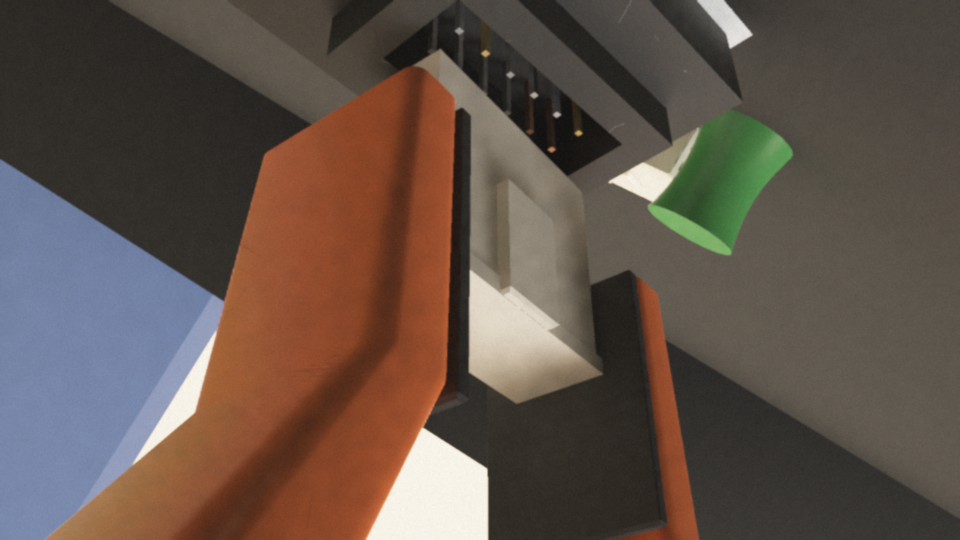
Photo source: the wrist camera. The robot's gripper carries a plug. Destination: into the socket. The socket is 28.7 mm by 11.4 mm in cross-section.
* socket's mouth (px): (509, 103)
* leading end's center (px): (479, 144)
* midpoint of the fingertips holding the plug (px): (480, 235)
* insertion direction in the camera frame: [0.00, -0.81, 0.59]
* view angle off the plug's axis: 46 degrees
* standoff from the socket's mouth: 2.3 mm
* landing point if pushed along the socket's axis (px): (479, 131)
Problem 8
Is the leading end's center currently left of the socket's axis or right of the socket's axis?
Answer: left
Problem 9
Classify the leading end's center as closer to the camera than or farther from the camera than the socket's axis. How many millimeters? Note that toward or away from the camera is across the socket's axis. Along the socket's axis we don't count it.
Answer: farther, 4.4 mm
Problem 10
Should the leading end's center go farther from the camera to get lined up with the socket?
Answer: no
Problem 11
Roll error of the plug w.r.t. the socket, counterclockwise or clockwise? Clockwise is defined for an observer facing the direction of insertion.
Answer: clockwise
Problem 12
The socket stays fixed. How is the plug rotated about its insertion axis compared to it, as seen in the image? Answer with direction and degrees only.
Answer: clockwise 6 degrees
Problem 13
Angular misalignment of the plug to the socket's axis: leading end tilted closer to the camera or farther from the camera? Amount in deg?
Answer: 0 degrees
